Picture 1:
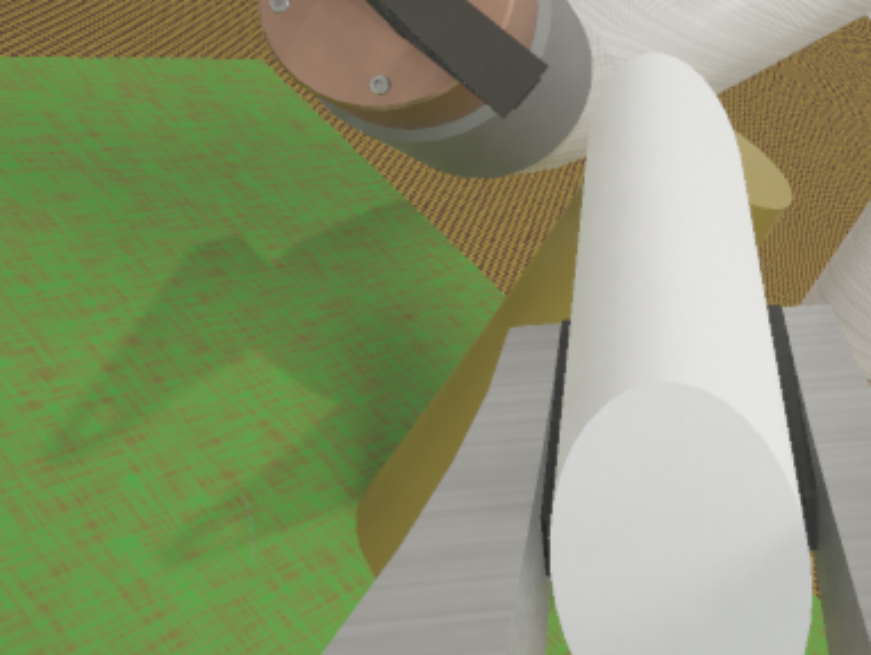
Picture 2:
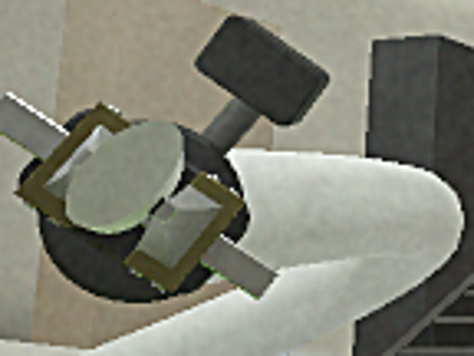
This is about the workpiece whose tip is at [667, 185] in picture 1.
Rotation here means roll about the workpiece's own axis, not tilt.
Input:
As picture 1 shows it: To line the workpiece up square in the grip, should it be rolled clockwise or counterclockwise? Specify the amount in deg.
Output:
clockwise, 5°
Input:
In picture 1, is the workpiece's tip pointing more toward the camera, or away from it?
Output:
away
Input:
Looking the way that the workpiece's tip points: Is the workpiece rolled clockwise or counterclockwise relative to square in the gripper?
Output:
counterclockwise
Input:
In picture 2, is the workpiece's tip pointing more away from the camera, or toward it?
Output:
toward
